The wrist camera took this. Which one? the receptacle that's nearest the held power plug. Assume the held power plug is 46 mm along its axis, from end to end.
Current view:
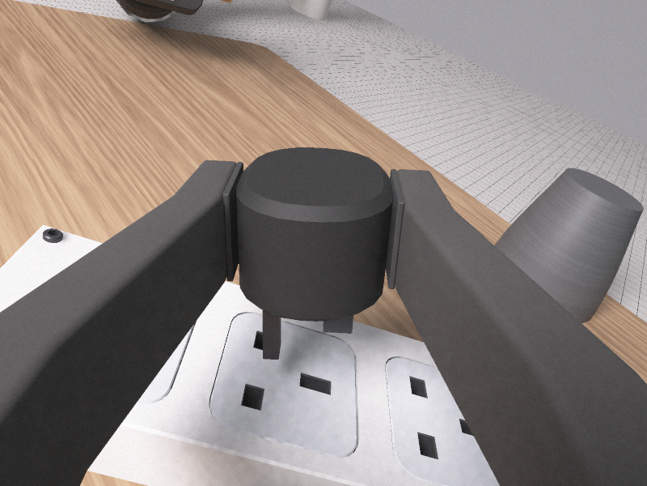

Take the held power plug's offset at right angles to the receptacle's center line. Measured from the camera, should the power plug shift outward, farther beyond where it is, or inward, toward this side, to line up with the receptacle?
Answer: Inward
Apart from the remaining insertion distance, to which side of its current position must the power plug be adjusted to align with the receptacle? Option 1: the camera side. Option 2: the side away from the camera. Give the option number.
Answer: 1
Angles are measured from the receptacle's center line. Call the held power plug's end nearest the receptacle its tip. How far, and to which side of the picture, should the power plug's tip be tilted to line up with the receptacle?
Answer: 18° to the left
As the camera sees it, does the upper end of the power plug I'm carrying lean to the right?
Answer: No
